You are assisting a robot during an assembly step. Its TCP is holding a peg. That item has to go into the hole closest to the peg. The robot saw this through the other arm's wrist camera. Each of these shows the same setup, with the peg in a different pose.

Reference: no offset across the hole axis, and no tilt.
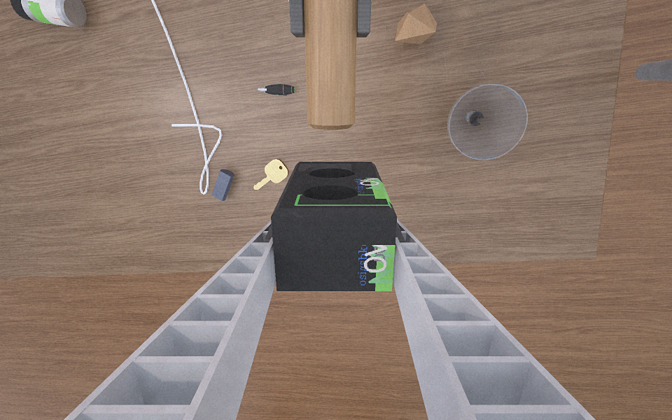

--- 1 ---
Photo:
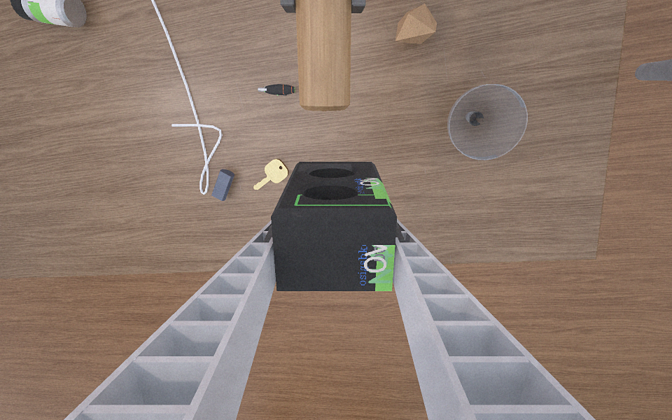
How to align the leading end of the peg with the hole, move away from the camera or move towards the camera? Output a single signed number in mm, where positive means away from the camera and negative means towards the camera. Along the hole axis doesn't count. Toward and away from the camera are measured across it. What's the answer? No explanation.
6

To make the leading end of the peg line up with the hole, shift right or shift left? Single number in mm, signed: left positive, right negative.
-3

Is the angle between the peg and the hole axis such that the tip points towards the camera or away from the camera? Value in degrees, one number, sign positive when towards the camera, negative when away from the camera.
0
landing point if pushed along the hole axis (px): (325, 174)

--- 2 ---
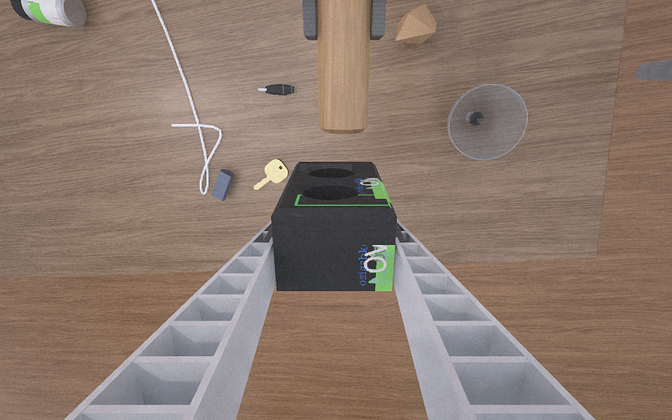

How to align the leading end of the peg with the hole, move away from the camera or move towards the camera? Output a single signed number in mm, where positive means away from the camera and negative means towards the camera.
3

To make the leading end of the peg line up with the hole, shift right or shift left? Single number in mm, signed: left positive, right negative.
5

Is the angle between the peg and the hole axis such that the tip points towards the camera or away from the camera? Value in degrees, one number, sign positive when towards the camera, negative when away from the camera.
0
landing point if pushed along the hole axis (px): (342, 172)
